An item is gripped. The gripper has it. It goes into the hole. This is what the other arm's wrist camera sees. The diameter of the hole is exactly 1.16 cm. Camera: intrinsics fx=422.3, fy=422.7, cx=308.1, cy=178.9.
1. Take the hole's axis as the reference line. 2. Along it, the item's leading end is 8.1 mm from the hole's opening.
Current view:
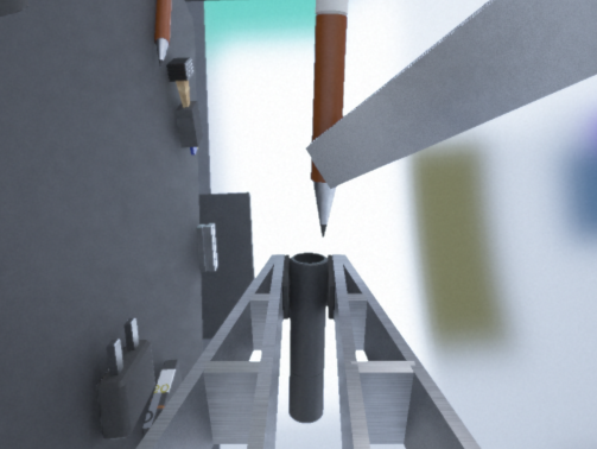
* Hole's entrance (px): x=309, y=257
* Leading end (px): x=323, y=237
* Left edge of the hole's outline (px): x=293, y=257
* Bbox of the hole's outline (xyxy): [293, 252, 324, 263]
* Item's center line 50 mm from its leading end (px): x=328, y=100
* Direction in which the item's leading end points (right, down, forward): [-0.03, 0.99, 0.16]
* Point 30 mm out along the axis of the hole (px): x=310, y=178
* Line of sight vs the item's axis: 73 deg
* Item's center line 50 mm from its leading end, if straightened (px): x=326, y=100
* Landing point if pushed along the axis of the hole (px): x=322, y=258
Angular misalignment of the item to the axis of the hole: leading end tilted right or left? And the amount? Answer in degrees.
Left, 1 deg
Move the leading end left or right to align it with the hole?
Left
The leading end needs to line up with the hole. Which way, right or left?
Left
